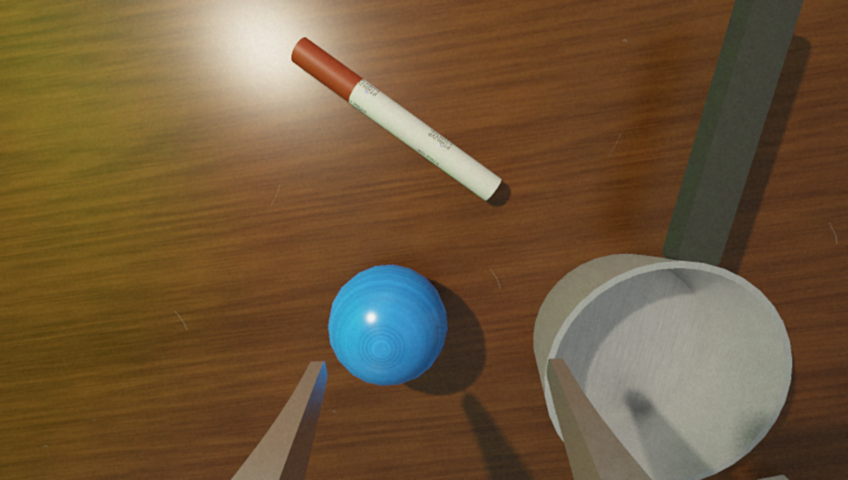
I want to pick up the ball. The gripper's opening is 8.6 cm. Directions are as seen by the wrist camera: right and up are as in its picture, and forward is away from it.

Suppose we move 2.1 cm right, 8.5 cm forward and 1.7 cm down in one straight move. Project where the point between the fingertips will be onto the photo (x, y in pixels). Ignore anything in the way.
(467, 349)

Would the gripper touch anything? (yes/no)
yes
